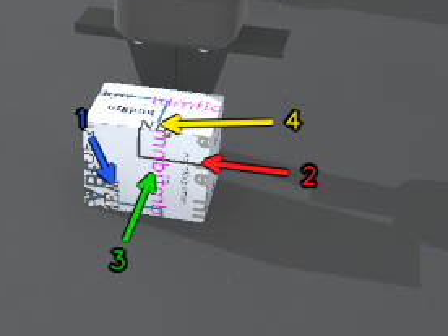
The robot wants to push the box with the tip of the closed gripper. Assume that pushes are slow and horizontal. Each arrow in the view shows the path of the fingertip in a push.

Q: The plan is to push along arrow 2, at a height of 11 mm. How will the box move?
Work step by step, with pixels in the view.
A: The push goes from (286, 172) to (205, 162).
In the view, it goes mostly left.
The center of mass is at (153, 151). Projected to the push's height, it's at (152, 173).
The push's line passes above the center of mass.
Pushing left, above the center of mass, turns it counterclockwise.
Answer: It slides, and turns counterclockwise by about 20° (seen from above).
